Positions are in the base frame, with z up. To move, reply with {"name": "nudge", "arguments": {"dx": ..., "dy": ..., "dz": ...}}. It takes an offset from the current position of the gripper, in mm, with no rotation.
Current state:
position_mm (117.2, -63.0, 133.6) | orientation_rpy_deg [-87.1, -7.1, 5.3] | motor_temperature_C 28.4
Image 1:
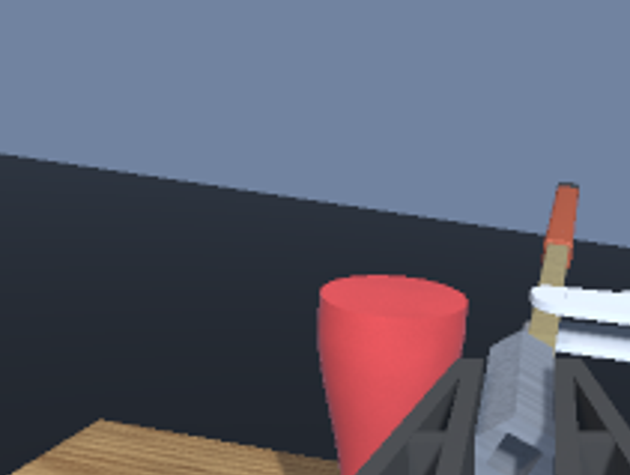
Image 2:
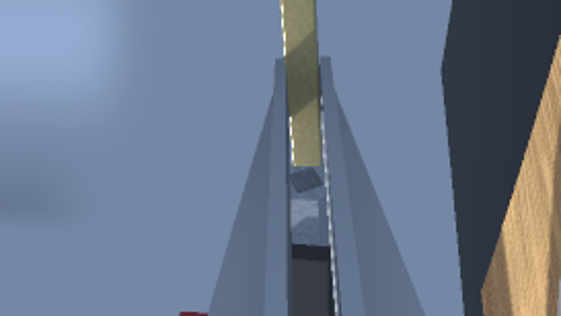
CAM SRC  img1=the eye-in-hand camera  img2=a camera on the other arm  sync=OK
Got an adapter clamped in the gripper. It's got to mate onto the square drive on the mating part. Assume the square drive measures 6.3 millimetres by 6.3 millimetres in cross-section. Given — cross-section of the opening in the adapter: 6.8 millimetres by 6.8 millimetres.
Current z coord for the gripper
133.6
